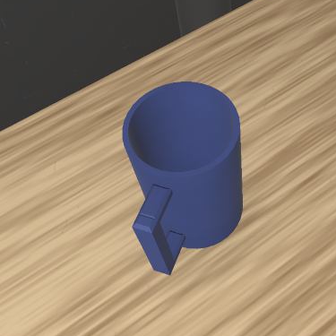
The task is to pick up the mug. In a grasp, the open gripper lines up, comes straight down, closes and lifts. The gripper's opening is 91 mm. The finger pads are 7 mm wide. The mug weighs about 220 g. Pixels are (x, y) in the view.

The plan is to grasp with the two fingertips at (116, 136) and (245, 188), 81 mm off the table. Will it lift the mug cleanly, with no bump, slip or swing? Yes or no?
Yes
